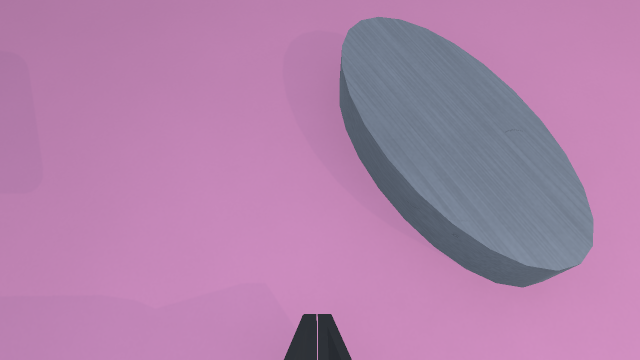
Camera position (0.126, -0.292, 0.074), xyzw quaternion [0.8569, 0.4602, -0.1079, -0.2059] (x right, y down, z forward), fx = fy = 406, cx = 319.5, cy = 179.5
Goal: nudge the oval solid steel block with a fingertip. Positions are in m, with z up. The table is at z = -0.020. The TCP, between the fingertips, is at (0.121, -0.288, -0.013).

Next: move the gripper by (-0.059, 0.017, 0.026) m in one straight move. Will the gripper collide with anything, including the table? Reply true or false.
false

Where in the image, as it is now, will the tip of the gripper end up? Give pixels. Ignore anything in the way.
(228, 34)
